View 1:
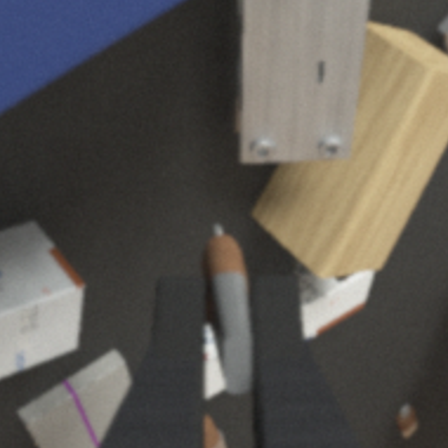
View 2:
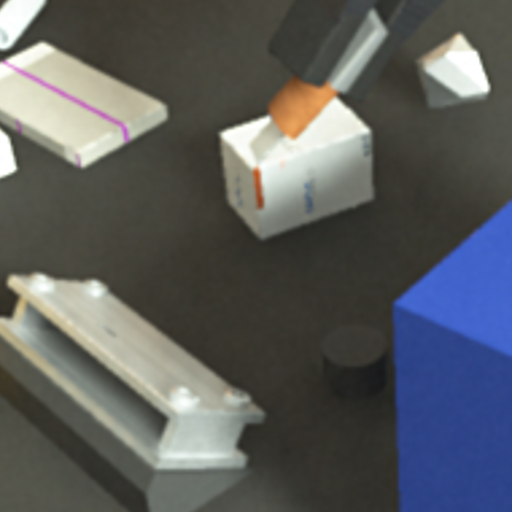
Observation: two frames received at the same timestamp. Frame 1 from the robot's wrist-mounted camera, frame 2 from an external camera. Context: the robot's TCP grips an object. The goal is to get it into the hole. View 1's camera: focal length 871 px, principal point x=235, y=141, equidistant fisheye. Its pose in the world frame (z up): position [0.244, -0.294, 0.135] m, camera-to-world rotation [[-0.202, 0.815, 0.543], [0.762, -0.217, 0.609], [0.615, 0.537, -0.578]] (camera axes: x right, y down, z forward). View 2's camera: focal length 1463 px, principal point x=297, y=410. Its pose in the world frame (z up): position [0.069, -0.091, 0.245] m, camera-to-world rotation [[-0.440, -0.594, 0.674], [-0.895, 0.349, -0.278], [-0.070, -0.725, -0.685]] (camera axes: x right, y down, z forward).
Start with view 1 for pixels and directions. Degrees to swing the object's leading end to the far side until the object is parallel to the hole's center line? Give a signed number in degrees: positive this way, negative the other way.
-26
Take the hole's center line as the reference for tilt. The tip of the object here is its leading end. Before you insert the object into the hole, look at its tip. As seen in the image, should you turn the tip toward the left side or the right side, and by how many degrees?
The right side, 5 degrees
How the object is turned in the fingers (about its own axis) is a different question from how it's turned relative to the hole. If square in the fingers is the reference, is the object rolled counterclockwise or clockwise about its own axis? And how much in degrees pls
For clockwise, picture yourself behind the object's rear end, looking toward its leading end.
counterclockwise, 1°
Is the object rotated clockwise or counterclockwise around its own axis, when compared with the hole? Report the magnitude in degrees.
clockwise, 1°
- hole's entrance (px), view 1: x=321, y=72
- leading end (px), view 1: x=217, y=240
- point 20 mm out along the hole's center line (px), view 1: x=333, y=130
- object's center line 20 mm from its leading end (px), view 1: x=225, y=285
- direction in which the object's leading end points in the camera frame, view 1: [-0.08, -0.28, 0.96]
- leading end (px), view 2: x=253, y=154
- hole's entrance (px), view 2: x=107, y=329
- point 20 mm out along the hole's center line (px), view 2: x=135, y=253
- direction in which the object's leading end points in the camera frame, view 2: [-0.61, 0.56, 0.56]
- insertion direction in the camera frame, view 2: [-0.38, 0.87, 0.31]
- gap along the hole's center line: 48.8 mm
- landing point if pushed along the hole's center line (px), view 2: x=182, y=334
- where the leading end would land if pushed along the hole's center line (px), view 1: x=209, y=78
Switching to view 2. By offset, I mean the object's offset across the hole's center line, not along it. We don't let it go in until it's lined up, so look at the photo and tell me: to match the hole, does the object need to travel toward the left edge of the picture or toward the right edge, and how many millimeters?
Toward the left edge, 17.6 mm
